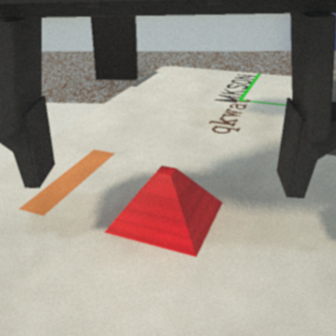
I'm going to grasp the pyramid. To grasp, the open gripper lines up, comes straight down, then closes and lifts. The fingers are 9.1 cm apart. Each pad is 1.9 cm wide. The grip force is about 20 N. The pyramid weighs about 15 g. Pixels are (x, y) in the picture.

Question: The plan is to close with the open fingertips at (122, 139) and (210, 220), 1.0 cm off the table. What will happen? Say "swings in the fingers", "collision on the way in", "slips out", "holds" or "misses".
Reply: slips out
